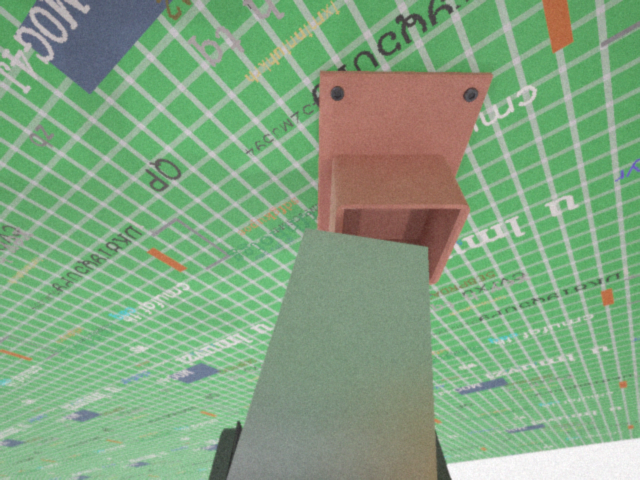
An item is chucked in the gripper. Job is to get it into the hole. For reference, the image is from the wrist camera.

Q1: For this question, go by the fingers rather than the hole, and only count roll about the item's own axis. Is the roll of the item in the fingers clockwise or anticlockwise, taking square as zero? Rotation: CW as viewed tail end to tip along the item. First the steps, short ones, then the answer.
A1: Across its tip, its midline runs from (305, 265) to (413, 283)
Square in the fingers, that would run from (305, 267) to (413, 282)
So it's rolled about 3° clockwise
Answer: Clockwise

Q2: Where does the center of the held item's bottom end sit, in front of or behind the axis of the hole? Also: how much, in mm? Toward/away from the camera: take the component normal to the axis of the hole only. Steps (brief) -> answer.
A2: Tip at (358, 274), hole at (393, 250)
Gap along the axis ≈ 10.5 mm
Pushed straight in, it lands at (355, 250)
Its miss has a component of 5.6 px toward the viewer
Scale that way ≈ 1.87 px/mm
Offset = 5.6 / 1.87 = 3.0 mm
Answer: In front, 3.0 mm

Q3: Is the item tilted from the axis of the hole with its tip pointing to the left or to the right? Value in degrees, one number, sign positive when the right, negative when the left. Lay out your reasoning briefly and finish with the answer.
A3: Tip at (358, 274)
50 mm back along its center line: (334, 447)
If it were straight, that would be at (379, 451)
The difference has a component of 43.2 px to the left
At about 4.4 px/mm, that's 43.2 / 4.4 = 9.8 mm
Its tail end leans asin(9.8 / 50) = 11° that way, so its tip points to the right
Answer: 11

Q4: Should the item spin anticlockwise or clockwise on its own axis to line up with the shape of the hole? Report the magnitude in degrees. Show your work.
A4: Across its tip, its midline runs from (305, 265) to (413, 283)
Matched to the hole, that would run from (305, 266) to (413, 283)
So it's rolled about 1° clockwise
Answer: Anticlockwise, 1°

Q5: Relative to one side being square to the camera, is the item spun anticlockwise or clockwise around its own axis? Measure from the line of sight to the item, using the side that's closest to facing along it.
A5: Clockwise

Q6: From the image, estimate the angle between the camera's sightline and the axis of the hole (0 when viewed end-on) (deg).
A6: 50°

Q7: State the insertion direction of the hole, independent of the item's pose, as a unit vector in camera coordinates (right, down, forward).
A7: [-0.02, -0.73, 0.69]

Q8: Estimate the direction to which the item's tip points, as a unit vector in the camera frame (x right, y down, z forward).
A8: [0.19, -0.72, 0.67]

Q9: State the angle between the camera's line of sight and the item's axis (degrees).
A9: 52°
